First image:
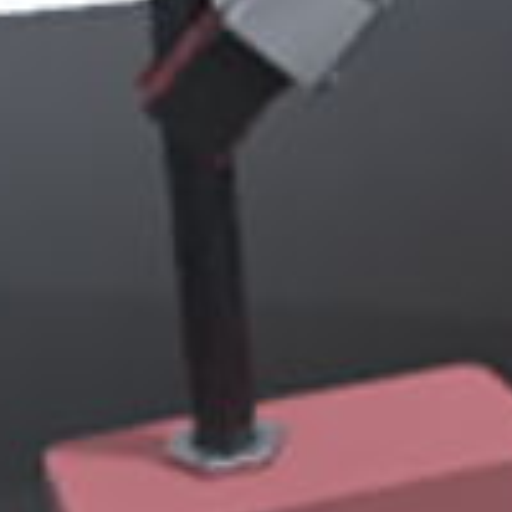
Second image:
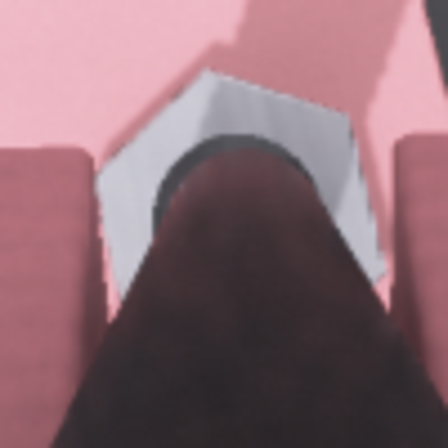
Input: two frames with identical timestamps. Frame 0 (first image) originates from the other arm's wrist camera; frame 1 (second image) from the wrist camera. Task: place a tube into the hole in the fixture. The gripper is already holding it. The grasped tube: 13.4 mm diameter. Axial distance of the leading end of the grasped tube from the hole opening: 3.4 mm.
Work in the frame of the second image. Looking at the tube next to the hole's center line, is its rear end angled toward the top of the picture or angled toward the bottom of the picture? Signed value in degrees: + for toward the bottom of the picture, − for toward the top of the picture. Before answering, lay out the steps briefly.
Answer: Tip at (246, 232)
50 mm back along its center line: (250, 320)
If it were straight, that would be at (257, 320)
The difference has a component of 0.1 px toward the bottom of the picture
At about 19.7 px/mm, that's 0.1 / 19.7 = 0.0 mm
Its rear end leans asin(0.0 / 50) = 0° that way
Answer: 0
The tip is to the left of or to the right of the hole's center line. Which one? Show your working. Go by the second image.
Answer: Tip at (246, 232), hole at (238, 224)
Gap along the axis ≈ 3.4 mm
Pushed straight in, it lands at (245, 228)
Its miss has a component of 7.4 px to the right
Scale that way ≈ 11.75 px/mm
Offset = 7.4 / 11.75 = 0.6 mm
Answer: right
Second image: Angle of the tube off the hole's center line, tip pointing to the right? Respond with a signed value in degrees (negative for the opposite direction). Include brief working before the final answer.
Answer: Tip at (246, 232)
50 mm back along its center line: (250, 320)
If it were straight, that would be at (257, 320)
The difference has a component of 7.5 px to the left
At about 18.3 px/mm, that's 7.5 / 18.3 = 0.4 mm
Its rear end leans asin(0.4 / 50) = 0° that way
Answer: 0
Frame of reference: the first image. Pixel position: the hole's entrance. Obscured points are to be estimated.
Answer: (224, 437)
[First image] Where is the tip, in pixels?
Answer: (224, 421)
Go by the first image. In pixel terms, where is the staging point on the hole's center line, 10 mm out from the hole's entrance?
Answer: (219, 393)
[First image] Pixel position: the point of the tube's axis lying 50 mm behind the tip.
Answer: (201, 189)
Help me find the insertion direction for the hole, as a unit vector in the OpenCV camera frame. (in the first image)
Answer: [0.08, 0.92, 0.38]
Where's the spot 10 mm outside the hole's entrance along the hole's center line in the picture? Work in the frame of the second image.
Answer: (239, 236)
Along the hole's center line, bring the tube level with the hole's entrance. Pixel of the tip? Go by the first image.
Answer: (225, 436)
